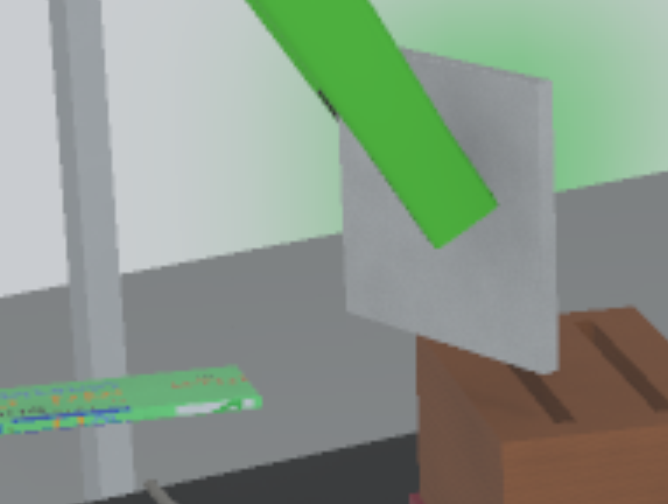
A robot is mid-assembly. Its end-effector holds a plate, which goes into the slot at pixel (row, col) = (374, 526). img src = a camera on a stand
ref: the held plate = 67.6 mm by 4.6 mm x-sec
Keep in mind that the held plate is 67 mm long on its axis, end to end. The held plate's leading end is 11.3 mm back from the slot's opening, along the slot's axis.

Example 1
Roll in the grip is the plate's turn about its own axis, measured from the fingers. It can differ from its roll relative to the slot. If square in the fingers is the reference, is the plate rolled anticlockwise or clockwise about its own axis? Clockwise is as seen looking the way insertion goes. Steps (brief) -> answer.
Across its leading end, its midline runs from (441, 342) to (456, 337)
Square in the fingers, that would run from (439, 341) to (458, 339)
So it's rolled about 29° anticlockwise
=> anticlockwise

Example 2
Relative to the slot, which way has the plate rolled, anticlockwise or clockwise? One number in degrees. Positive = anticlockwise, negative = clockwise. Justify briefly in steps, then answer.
Across its leading end, its midline runs from (441, 342) to (456, 337)
Matched to the slot, that would run from (439, 341) to (458, 339)
So it's rolled about 29° anticlockwise
=> +29

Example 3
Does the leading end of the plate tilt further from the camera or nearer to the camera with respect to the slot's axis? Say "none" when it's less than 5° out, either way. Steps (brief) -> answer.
If it were straight, the plate would be seen about 71° from end-on
It's seen about 71° from end-on
Its rear end leans 71 - 71 = 0°
=> none

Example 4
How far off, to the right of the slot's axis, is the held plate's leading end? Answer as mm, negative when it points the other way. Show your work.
Leading end at (449, 340), slot at (526, 374)
Gap along the axis ≈ 11.3 mm
Pushed straight in, it lands at (450, 385)
Its miss has a component of 76.1 px to the left
Scale that way ≈ 4.25 px/mm
Offset = 76.1 / 4.25 = 17.9 mm
=> -17.9

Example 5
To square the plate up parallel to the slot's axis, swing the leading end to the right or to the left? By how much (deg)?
1° left

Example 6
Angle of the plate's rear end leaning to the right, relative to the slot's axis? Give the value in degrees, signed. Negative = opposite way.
-1

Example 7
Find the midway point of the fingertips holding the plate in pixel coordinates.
(437, 193)

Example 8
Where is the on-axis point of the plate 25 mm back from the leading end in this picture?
(445, 237)

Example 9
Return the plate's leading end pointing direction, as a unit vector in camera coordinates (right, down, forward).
[0.02, 0.96, 0.29]
